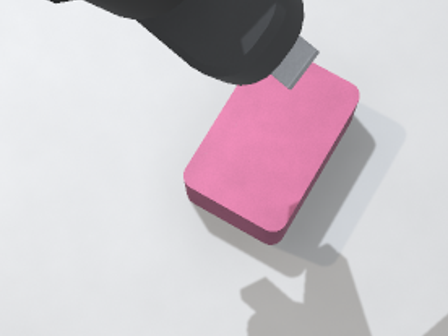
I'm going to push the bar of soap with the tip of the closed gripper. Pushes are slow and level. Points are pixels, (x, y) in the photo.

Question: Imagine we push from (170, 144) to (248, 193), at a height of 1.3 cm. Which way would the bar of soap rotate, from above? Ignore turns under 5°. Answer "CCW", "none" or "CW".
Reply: CCW
